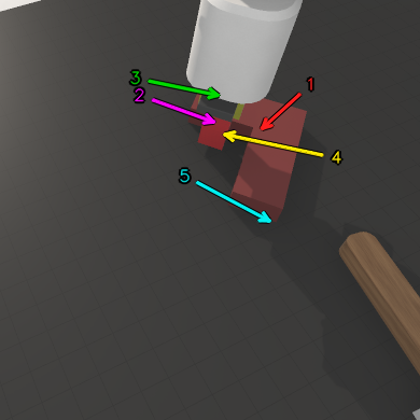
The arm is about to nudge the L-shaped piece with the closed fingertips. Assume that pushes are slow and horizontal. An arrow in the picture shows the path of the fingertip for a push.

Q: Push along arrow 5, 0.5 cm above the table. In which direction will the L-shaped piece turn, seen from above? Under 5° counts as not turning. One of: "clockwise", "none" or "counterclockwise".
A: counterclockwise
